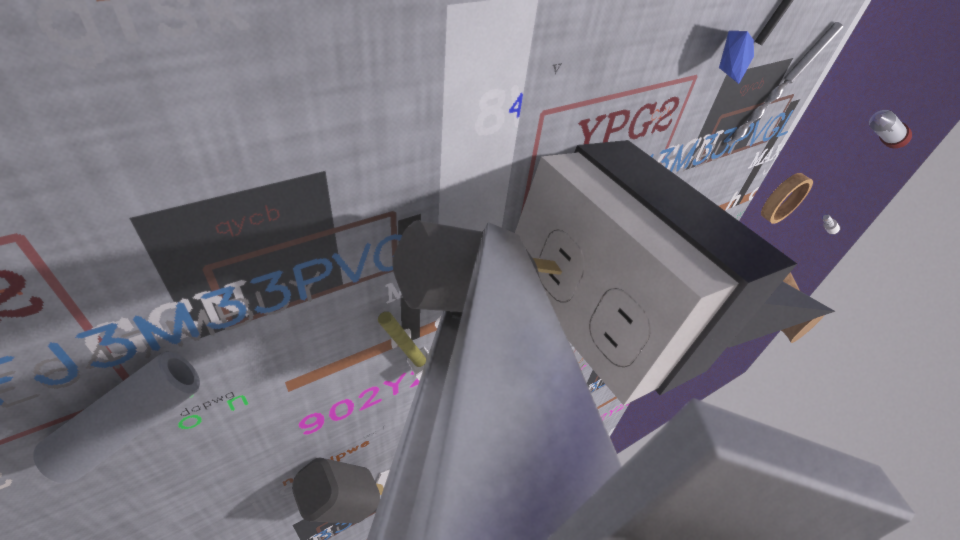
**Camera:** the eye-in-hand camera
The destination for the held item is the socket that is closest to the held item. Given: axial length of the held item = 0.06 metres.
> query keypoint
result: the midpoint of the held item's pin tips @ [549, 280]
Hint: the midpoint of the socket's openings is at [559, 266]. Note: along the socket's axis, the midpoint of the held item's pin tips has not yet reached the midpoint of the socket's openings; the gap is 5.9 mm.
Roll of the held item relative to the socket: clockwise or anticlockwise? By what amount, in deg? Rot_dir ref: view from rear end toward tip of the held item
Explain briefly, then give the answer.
Across its tip, its midline runs from [541, 293] to [559, 266]
Matched to the socket, that would run from [541, 293] to [559, 266]
So it's rolled about 0°
Answer: 0°
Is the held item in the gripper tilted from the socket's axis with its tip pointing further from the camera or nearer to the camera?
Further
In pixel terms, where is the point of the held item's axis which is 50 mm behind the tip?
[436, 266]
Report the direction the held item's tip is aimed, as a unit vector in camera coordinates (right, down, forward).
[0.83, 0.10, 0.55]
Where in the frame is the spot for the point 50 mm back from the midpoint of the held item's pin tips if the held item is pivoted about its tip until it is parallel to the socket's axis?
[437, 311]
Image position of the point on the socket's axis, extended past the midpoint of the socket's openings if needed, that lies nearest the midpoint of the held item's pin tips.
[548, 269]
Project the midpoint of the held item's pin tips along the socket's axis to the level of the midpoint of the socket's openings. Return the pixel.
[561, 277]
